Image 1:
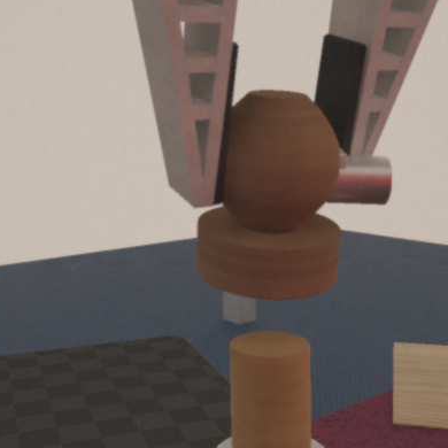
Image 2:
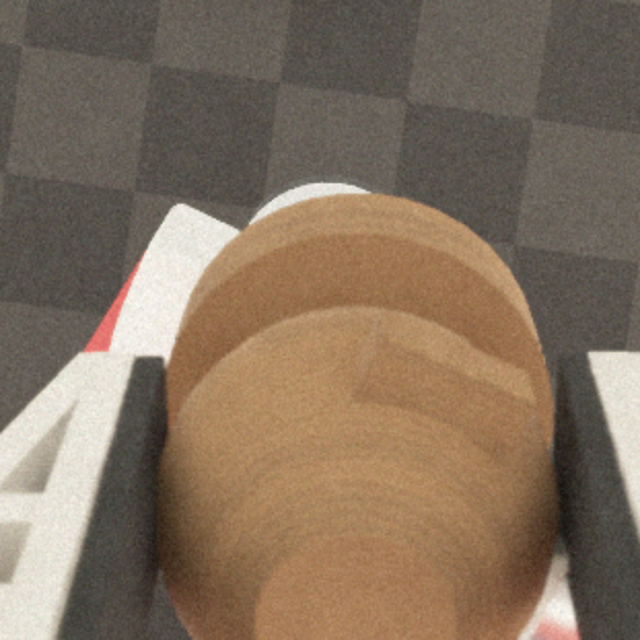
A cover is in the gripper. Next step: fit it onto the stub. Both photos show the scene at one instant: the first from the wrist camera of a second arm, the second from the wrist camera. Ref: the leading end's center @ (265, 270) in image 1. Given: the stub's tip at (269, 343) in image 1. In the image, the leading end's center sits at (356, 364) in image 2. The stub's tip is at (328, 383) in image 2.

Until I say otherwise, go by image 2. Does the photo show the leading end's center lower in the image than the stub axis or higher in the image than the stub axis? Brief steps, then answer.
Leading end at (356, 364), stub at (328, 383)
Gap along the axis ≈ 11.3 mm
Pushed straight on, it lands at (353, 330)
Its miss has a component of 53.0 px toward the top of the picture
Scale that way ≈ 13.31 px/mm
Offset = 53.0 / 13.31 = 4.0 mm
So: Higher
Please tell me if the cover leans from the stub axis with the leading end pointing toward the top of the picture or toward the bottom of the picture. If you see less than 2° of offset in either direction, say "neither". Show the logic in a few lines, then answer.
Leading end at (356, 364)
30 mm back along its center line: (355, 620)
If it were straight, that would be at (369, 507)
The difference has a component of 116.8 px toward the bottom of the picture
At about 20.8 px/mm, that's 116.8 / 20.8 = 5.6 mm
Its tail end leans asin(5.6 / 30) = 11° that way, so its leading end points toward the top of the picture
So: Up
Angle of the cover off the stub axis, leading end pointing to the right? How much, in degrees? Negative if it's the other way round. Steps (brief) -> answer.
Leading end at (356, 364)
30 mm back along its center line: (355, 620)
If it were straight, that would be at (369, 507)
The difference has a component of 13.9 px to the left
At about 21.27 px/mm, that's 13.9 / 21.27 = 0.7 mm
Its tail end leans asin(0.7 / 30) = 1° that way, so its leading end points to the right
So: +1
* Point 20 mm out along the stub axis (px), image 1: (267, 224)
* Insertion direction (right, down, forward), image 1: [0.02, 1.00, 0.07]
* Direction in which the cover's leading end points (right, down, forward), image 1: [-0.04, 0.97, 0.25]
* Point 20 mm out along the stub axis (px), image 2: (328, 460)
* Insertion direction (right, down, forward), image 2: [-0.02, -0.07, 1.00]
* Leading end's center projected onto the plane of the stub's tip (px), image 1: (266, 335)
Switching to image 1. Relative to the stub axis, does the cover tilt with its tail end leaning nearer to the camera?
Yes
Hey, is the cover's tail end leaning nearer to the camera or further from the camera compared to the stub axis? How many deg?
Nearer, 10°
